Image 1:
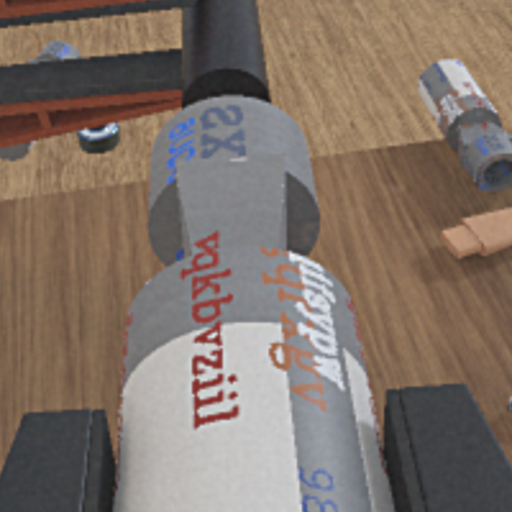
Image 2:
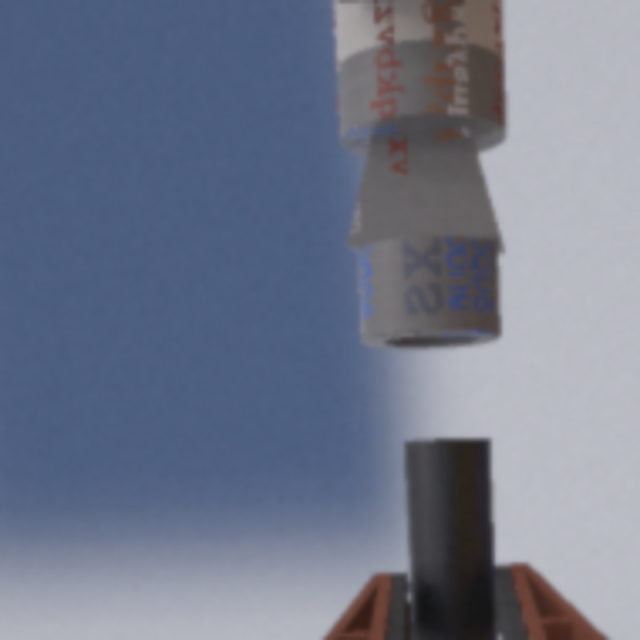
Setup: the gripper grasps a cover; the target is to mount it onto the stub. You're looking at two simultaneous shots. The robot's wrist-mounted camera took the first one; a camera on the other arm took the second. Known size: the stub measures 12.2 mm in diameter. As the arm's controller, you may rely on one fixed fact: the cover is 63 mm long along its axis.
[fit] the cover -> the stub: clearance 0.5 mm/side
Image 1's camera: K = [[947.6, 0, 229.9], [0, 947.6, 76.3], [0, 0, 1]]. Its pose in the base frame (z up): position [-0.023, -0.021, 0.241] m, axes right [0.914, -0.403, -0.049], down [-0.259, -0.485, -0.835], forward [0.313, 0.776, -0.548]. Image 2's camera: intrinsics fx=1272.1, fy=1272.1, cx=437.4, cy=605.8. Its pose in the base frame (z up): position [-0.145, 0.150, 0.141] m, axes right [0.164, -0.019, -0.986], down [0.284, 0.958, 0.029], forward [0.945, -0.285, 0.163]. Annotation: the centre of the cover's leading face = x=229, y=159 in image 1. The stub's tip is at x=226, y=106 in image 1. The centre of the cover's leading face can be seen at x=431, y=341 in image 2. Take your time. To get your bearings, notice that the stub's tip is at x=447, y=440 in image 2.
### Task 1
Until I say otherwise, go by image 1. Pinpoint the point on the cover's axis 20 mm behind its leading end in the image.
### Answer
x=237, y=278
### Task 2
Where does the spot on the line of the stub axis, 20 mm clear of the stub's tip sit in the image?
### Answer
x=233, y=203
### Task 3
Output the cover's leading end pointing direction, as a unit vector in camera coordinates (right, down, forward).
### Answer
[-0.04, -0.55, 0.83]
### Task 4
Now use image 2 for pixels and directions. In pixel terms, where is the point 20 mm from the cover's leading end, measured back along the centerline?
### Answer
x=426, y=192
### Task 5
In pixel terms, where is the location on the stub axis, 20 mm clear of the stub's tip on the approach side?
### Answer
x=441, y=293
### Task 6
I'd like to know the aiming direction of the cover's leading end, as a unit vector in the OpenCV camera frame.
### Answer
[0.04, 1.00, 0.08]
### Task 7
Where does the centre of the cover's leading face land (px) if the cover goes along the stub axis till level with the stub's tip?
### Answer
x=436, y=440
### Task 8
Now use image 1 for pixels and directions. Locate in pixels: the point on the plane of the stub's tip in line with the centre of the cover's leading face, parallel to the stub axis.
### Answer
x=225, y=96
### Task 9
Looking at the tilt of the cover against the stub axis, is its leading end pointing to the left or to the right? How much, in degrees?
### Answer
0 degrees
